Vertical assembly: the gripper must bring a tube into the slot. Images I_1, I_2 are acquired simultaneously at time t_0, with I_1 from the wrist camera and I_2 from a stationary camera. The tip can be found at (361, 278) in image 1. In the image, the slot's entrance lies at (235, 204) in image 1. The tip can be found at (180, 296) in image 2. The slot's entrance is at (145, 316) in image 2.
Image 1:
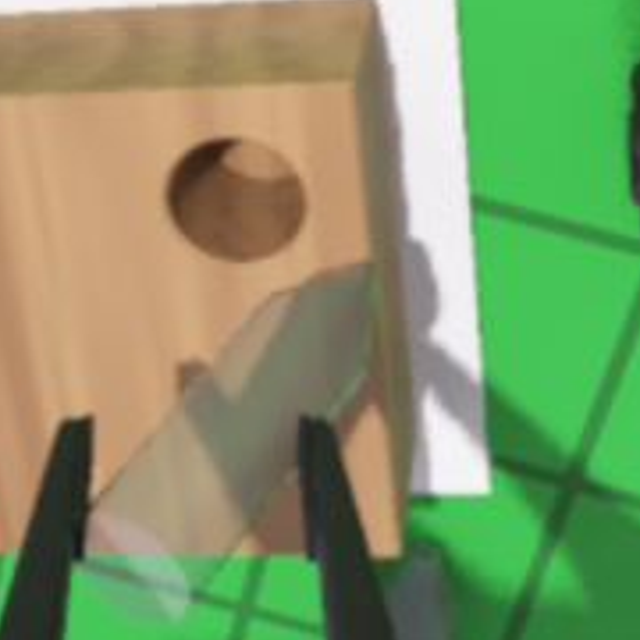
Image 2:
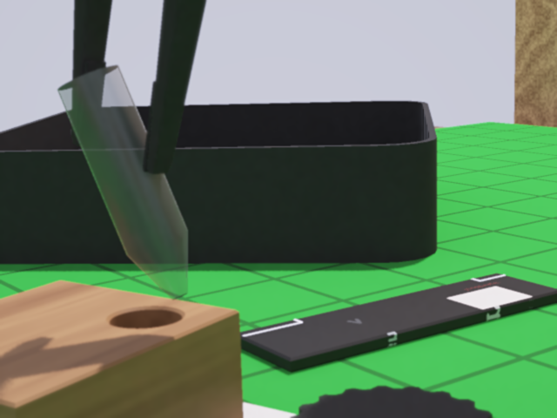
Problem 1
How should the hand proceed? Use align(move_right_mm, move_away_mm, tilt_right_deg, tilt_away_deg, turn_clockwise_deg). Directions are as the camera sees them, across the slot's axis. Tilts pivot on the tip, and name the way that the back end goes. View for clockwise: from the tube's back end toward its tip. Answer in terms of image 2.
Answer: align(-6.7, 12.4, 20, -10, 0)
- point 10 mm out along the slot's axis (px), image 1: (218, 253)
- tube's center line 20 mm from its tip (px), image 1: (263, 401)
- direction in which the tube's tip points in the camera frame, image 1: [0.51, -0.53, 0.68]
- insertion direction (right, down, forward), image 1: [0.18, -0.47, 0.86]
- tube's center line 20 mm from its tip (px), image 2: (137, 196)
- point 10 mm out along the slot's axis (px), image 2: (142, 267)
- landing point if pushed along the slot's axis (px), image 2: (181, 333)
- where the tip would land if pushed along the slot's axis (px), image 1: (368, 243)
